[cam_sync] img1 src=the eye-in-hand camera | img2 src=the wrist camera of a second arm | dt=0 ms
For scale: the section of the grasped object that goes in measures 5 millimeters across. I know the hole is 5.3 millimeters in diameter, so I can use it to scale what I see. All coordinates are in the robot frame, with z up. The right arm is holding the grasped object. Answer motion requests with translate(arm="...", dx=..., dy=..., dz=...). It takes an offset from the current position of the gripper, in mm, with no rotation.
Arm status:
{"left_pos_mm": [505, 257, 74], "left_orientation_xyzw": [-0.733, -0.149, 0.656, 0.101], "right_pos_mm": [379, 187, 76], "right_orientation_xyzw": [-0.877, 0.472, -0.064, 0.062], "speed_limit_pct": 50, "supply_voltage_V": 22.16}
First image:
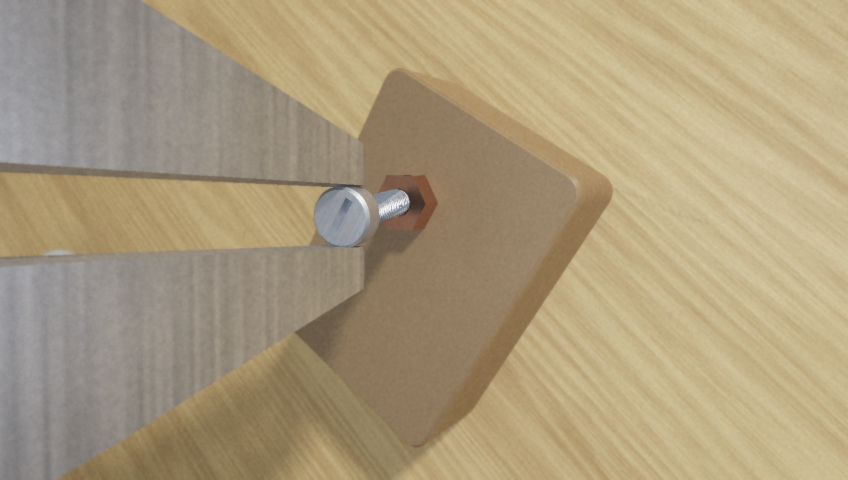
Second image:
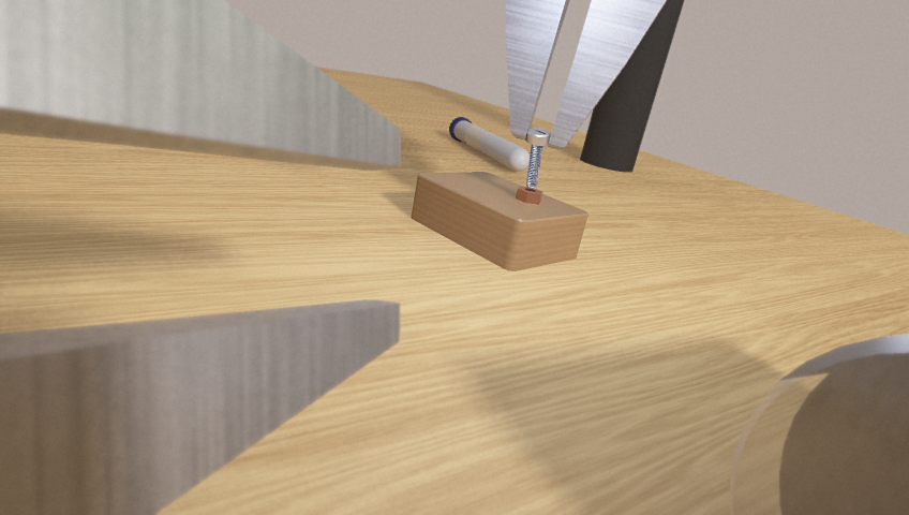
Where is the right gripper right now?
[379, 187, 76]
